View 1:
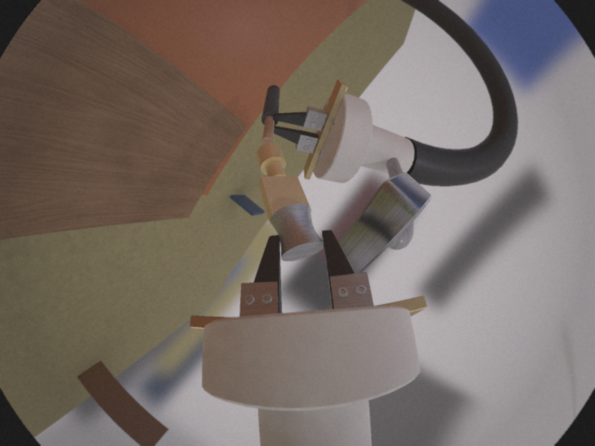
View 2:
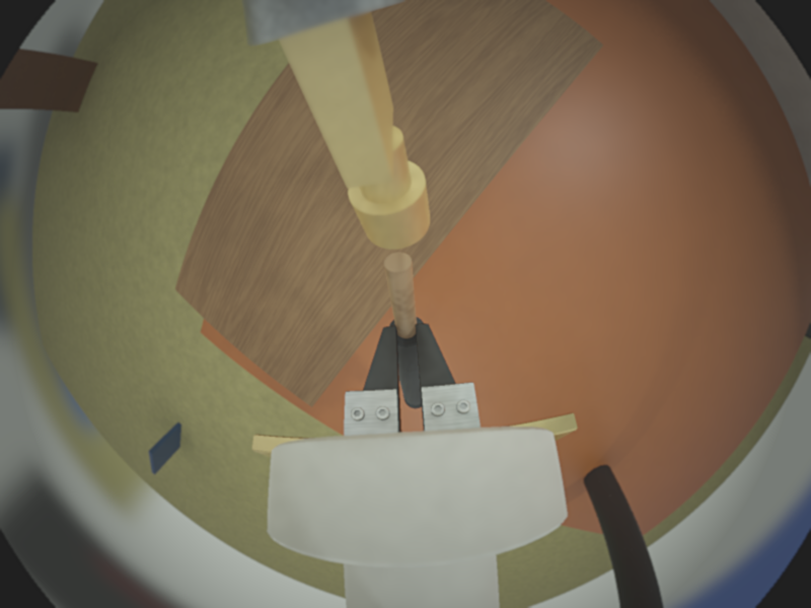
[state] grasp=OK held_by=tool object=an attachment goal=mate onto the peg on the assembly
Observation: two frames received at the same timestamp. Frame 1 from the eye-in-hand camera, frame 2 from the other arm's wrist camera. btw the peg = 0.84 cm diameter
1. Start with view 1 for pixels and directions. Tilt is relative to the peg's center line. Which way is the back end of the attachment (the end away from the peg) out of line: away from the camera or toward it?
Away from the camera
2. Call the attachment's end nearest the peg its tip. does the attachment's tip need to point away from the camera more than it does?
yes
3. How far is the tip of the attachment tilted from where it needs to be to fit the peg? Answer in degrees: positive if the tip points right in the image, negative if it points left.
-16°
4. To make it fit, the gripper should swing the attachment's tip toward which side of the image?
Right
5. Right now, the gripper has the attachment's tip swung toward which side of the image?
Left
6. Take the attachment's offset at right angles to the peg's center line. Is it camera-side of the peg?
Yes.
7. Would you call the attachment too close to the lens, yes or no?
Yes
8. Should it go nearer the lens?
No
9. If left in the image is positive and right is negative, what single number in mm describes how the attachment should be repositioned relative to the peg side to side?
+1.4 mm
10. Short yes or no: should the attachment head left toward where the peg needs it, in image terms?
Yes
